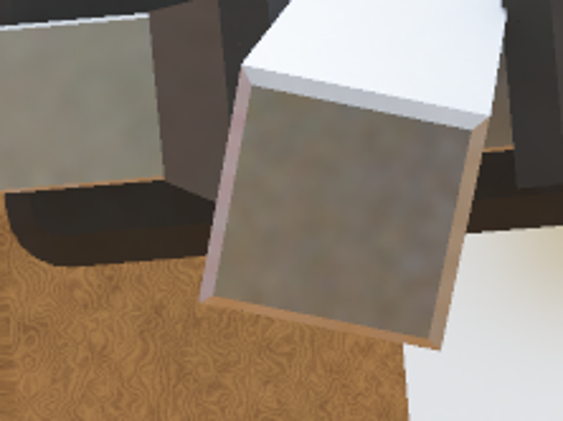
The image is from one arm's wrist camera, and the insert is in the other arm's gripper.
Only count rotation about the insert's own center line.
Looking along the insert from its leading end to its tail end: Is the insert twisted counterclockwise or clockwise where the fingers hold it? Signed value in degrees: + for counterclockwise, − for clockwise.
-17

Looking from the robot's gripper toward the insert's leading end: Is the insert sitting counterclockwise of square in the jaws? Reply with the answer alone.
Yes

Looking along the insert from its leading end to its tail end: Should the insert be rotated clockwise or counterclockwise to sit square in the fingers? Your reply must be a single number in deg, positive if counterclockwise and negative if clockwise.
17
